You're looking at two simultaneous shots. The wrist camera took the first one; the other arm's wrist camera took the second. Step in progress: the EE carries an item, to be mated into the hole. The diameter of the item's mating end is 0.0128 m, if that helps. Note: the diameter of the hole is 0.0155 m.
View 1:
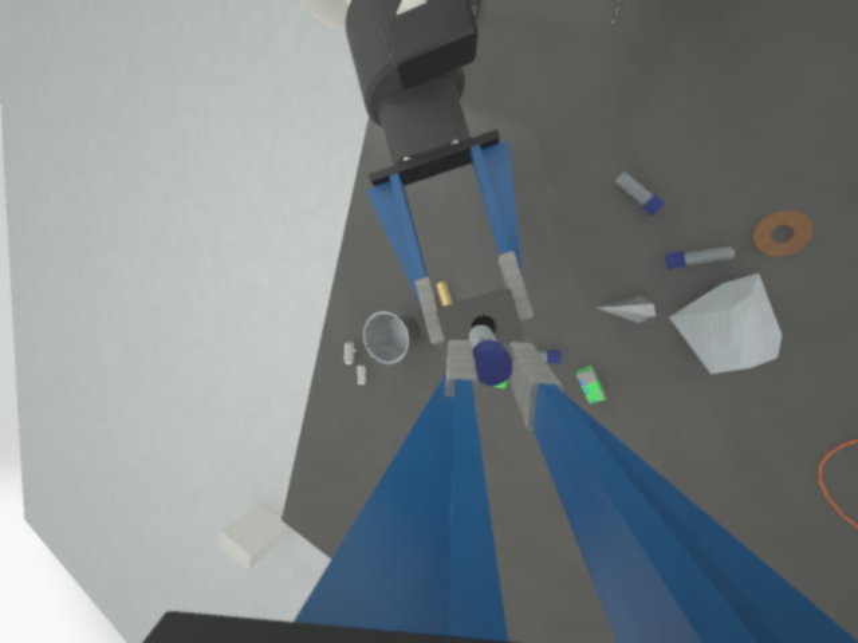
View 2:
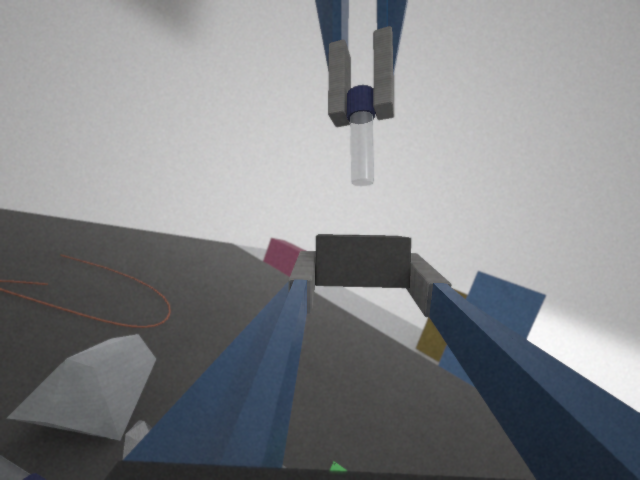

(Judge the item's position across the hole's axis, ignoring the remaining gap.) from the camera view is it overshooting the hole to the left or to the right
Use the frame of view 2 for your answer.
to the right

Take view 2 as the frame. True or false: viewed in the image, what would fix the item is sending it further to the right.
False

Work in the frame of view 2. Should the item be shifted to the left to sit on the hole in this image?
Yes

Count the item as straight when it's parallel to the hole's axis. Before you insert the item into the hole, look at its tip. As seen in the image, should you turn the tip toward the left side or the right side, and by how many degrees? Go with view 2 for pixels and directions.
The left side, 3 degrees

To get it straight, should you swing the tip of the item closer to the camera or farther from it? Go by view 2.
farther

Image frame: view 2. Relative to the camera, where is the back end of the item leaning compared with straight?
Away from the camera
